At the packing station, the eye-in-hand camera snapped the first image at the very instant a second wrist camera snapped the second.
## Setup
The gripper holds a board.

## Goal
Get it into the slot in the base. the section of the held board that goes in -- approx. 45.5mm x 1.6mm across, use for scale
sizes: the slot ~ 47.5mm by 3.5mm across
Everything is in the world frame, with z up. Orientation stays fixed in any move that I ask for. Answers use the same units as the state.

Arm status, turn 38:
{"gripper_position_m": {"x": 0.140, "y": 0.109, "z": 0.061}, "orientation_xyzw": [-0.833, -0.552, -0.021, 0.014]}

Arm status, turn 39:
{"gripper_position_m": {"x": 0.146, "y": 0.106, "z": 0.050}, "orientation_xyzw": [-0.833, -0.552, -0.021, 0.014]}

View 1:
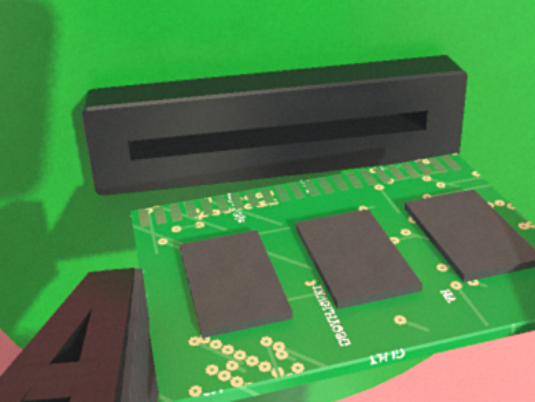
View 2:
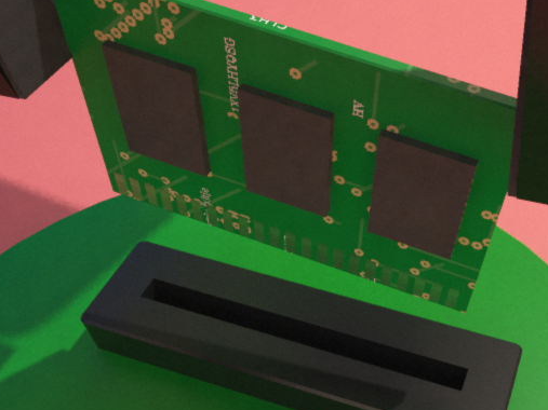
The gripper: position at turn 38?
{"x": 0.140, "y": 0.109, "z": 0.061}
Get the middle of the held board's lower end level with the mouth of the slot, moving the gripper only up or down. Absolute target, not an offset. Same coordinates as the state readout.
{"x": 0.146, "y": 0.106, "z": 0.034}
